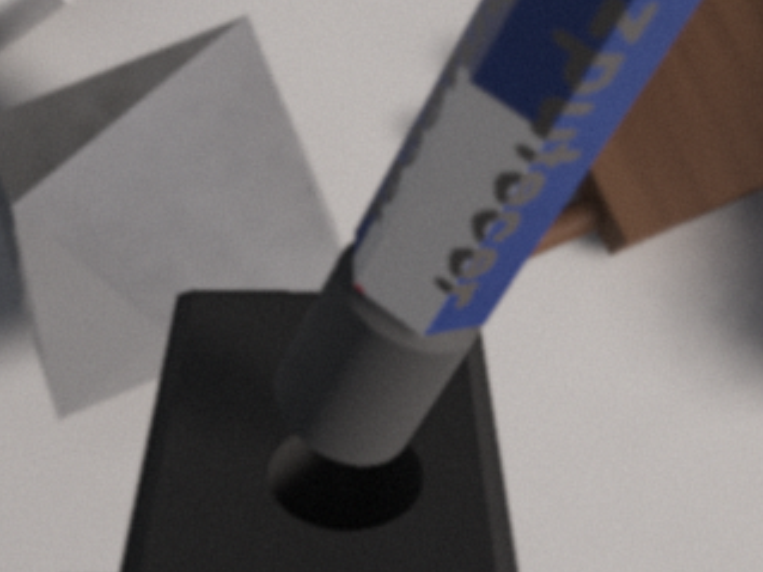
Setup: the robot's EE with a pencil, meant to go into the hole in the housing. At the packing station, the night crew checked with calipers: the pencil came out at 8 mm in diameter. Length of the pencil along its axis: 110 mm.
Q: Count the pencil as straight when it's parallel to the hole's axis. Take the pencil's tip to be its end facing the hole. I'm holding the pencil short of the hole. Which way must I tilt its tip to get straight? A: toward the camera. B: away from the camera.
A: A
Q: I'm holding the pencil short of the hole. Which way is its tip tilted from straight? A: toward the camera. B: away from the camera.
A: B
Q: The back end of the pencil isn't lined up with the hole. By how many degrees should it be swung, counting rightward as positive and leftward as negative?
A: -21°
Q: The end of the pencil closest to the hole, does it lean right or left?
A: It leans left.
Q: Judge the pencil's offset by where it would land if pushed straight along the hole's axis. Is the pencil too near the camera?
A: No
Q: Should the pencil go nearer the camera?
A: Yes
